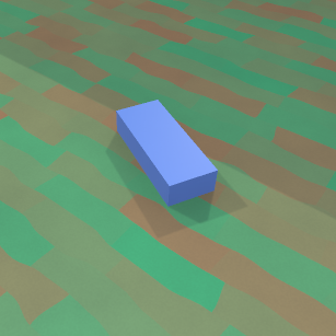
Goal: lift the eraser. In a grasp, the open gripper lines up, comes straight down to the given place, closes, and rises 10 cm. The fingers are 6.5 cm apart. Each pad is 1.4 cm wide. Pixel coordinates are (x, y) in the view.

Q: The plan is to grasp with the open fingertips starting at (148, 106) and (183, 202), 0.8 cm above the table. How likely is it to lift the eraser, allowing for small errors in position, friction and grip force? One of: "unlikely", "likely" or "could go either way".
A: could go either way
